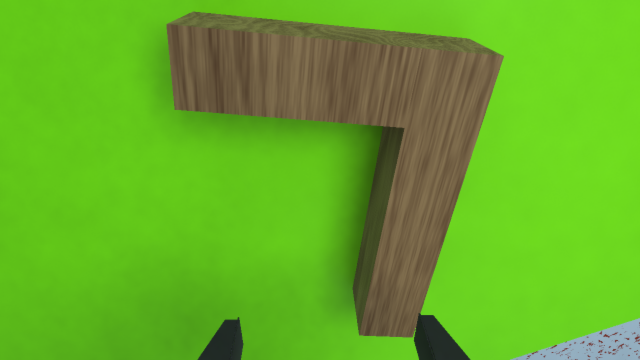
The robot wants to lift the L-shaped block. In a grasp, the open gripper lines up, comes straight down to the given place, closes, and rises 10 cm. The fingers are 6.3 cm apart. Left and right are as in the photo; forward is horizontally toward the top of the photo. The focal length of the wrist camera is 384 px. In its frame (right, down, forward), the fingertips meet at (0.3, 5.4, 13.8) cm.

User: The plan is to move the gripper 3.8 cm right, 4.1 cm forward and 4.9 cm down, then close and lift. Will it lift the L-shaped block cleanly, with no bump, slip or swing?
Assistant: Yes.

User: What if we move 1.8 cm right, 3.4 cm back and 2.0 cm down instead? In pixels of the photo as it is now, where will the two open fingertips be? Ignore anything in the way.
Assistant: (295, 342) and (434, 339)

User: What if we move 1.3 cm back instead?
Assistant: (245, 354) and (411, 349)

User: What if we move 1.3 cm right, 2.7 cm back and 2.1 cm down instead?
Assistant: (284, 329) and (425, 326)

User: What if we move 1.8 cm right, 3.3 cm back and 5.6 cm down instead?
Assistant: (296, 283) and (415, 280)

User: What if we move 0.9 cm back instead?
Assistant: (243, 346) and (413, 342)

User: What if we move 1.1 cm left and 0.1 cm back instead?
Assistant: (210, 333) and (385, 329)

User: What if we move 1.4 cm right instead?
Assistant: (281, 330) and (455, 325)
